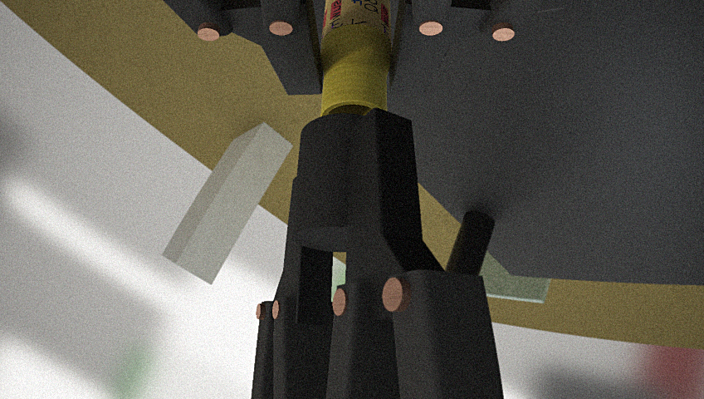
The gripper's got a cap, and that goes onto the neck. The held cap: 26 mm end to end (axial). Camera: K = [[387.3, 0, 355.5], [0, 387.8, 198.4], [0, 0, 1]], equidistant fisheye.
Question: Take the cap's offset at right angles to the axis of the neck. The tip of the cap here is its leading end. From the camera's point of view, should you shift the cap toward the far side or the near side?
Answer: The near side
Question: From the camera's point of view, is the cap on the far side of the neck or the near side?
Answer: The far side
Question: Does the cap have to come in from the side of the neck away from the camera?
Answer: Yes
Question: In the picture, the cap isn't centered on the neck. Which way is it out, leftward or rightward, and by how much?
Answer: Leftward, 2 mm
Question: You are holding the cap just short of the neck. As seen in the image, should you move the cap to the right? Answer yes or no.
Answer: Yes
